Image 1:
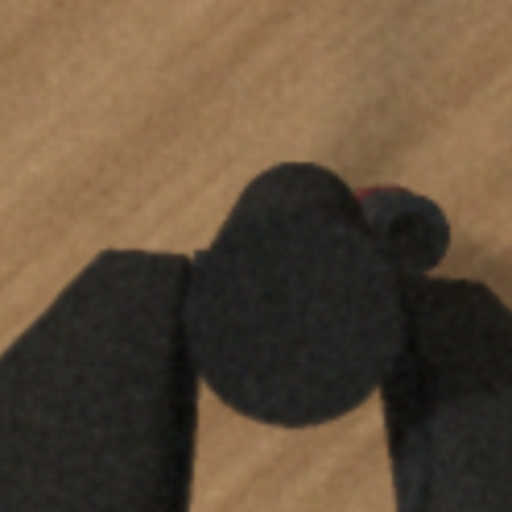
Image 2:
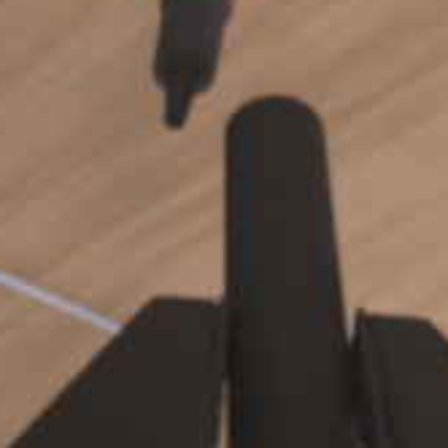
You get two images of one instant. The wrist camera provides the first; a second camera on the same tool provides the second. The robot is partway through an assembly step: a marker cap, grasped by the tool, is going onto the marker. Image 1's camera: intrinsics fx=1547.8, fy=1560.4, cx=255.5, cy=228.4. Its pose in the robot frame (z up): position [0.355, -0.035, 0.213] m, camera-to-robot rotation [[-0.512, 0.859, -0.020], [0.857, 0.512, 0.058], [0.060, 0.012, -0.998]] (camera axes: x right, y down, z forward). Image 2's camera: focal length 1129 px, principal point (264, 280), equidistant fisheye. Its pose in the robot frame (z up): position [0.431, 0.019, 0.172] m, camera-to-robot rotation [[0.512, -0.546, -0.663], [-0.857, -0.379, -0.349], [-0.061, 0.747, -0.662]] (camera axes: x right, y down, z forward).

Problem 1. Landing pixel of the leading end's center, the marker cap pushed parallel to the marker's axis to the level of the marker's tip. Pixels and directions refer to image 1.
(296, 227)
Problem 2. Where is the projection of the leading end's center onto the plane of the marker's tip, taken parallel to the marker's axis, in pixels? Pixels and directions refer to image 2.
(274, 130)
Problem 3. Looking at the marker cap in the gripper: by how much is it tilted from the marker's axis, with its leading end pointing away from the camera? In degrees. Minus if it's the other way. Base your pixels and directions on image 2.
5
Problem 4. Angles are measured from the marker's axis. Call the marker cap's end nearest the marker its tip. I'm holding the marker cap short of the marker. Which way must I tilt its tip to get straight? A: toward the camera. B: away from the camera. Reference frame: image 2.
A
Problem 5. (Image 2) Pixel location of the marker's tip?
(174, 121)
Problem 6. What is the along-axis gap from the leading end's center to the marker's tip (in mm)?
0.9
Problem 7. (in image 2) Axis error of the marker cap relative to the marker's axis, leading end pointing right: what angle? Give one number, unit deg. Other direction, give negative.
-5
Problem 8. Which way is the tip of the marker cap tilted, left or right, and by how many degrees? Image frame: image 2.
Left, 5 degrees
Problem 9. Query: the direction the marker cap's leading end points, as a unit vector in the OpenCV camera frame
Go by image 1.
[0.03, -0.09, 1.00]
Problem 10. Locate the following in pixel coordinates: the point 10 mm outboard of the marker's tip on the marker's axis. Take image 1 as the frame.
(445, 238)
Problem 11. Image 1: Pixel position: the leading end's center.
(297, 227)
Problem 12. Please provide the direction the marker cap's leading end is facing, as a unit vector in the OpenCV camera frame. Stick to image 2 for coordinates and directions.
[-0.03, -0.69, 0.72]
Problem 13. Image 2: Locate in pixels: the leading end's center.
(274, 134)
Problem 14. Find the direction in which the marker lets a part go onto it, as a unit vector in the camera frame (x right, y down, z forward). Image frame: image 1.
[-0.06, -0.01, 1.00]
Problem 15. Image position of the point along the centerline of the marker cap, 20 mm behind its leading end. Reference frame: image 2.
(280, 244)
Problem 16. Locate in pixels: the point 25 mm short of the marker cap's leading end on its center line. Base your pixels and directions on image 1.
(296, 256)
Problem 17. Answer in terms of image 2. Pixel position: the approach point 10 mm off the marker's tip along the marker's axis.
(164, 177)
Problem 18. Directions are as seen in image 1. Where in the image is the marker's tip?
(425, 236)
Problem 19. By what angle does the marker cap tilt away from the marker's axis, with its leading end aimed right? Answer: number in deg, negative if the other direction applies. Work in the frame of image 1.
5
